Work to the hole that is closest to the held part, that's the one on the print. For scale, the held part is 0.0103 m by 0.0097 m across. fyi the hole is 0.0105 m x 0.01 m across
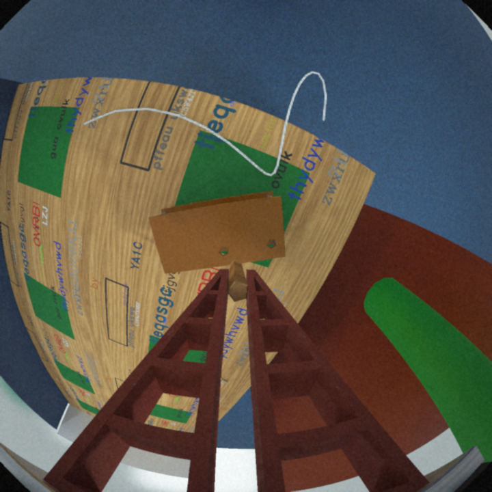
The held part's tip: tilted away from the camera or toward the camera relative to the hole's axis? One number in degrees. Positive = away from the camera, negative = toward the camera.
18.6
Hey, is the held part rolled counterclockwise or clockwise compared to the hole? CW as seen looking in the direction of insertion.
clockwise
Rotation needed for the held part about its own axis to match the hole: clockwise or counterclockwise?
counterclockwise
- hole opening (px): (223, 251)
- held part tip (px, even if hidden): (235, 264)
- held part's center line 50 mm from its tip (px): (236, 276)
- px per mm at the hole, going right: 1.0
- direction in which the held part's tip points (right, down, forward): [-0.06, -0.05, 1.00]
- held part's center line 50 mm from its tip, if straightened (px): (238, 299)
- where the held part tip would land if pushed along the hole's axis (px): (235, 250)
